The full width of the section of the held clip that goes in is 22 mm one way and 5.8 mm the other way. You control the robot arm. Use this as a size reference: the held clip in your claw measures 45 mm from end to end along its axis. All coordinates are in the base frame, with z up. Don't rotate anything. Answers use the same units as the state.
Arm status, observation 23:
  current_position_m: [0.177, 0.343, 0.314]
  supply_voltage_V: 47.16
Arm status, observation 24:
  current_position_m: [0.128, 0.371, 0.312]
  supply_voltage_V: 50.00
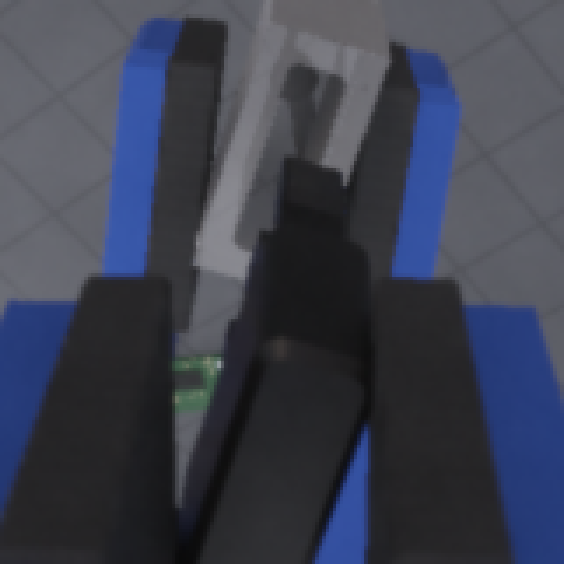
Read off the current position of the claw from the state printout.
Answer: [0.128, 0.371, 0.312]

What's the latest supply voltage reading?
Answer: 50.00 V

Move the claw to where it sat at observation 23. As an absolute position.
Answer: [0.177, 0.343, 0.314]
